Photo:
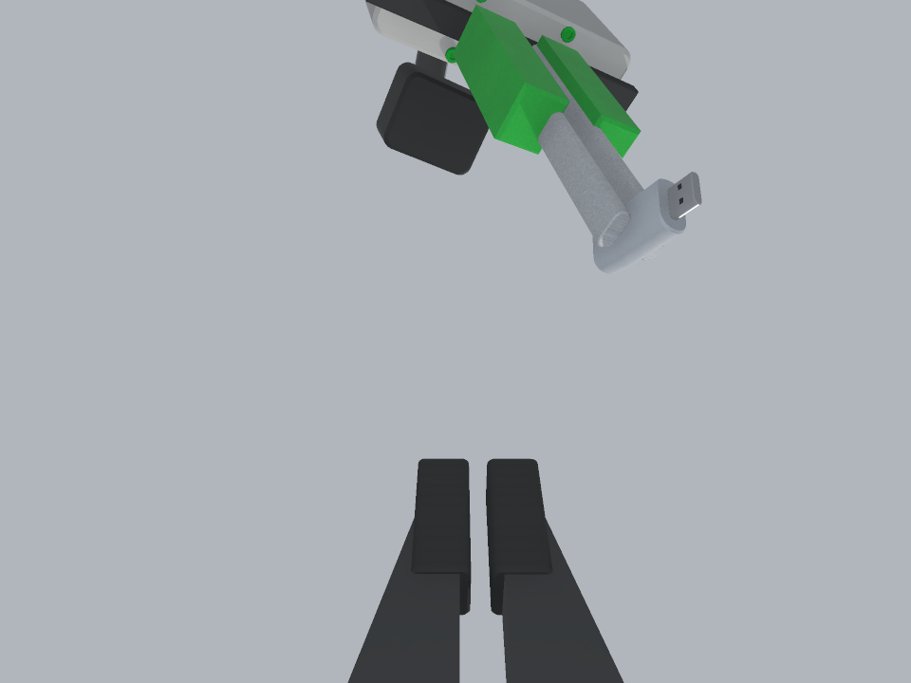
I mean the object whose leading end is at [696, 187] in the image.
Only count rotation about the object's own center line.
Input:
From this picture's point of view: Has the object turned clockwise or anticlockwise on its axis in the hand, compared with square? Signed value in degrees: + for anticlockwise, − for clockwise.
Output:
-4.4
